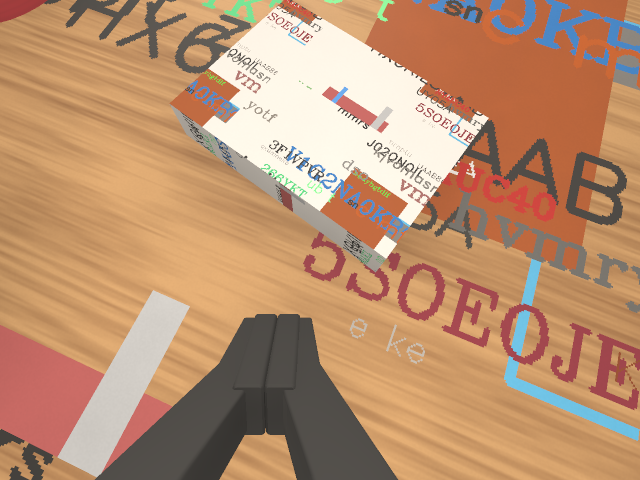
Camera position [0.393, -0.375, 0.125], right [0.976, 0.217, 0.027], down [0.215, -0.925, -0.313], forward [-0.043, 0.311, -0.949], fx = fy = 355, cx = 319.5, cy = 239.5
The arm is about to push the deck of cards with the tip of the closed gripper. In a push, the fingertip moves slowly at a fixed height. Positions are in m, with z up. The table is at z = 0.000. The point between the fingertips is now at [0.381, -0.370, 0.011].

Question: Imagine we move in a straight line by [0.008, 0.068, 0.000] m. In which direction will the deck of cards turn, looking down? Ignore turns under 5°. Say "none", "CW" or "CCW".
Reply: CCW

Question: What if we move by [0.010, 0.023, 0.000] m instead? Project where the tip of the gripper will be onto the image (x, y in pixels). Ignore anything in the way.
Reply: [323, 270]

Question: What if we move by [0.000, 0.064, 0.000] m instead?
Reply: [322, 157]

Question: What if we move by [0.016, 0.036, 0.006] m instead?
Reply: [353, 230]

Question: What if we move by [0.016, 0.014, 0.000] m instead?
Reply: [338, 301]
